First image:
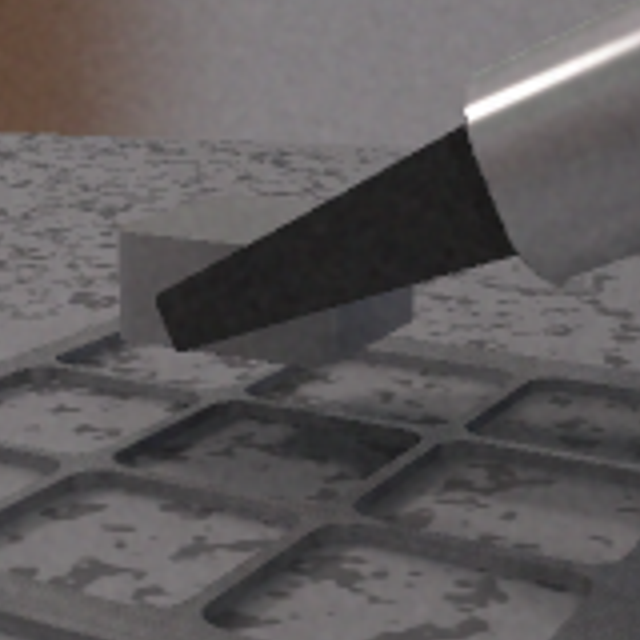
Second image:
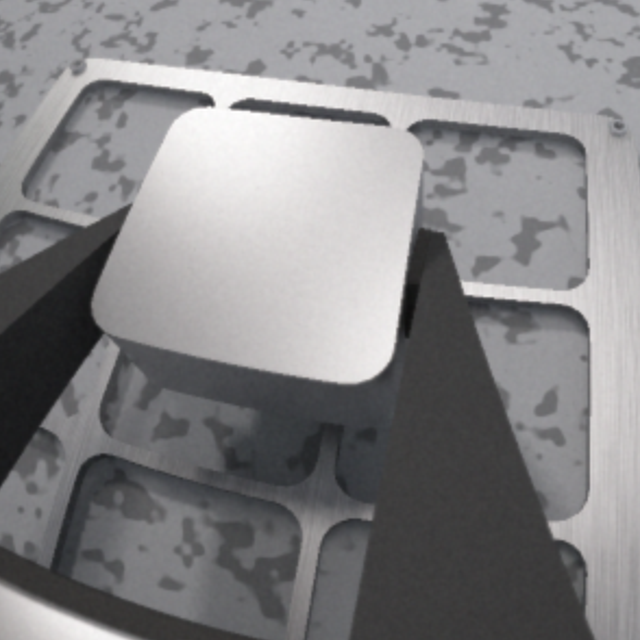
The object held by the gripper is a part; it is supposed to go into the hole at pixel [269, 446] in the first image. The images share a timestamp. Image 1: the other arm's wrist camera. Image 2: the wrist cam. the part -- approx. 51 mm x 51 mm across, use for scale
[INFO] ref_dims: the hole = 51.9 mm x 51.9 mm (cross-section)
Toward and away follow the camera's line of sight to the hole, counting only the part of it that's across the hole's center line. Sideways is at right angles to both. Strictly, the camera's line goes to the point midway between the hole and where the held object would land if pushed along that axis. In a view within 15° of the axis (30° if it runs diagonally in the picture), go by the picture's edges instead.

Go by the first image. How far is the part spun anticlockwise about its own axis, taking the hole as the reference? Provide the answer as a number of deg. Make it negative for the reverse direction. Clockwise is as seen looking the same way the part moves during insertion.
1

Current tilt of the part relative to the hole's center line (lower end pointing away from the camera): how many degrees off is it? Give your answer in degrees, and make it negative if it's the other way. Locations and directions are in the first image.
0

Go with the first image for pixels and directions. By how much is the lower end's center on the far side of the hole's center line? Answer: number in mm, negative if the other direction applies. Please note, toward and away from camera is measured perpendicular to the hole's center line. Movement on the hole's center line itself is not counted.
19.4

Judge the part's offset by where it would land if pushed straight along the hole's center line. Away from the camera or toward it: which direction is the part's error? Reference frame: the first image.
Away from the camera.
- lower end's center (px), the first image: (268, 326)
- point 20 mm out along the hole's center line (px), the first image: (270, 355)
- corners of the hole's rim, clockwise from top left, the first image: (98, 460), (225, 397), (432, 433), (322, 508)
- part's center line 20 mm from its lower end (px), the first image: (269, 236)
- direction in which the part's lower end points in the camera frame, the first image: [0.01, 0.95, 0.31]
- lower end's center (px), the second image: (285, 291)
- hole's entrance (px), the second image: (223, 358)
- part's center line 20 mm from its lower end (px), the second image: (265, 236)
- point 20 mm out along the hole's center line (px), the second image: (196, 319)
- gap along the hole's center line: 21.1 mm
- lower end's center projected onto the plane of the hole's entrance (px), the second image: (303, 334)
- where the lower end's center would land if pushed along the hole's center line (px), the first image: (267, 418)

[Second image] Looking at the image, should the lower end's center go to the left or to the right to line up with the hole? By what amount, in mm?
left, 19.0 mm
